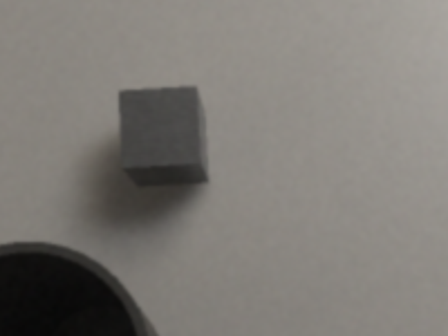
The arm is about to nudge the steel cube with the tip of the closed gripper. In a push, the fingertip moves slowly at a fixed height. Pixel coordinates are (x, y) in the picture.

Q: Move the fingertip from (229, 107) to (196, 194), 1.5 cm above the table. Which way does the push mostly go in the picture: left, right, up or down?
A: down

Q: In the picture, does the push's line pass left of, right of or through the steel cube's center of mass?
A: Right of it

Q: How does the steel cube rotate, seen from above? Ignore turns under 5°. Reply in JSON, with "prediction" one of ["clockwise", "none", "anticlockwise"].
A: {"prediction": "clockwise"}
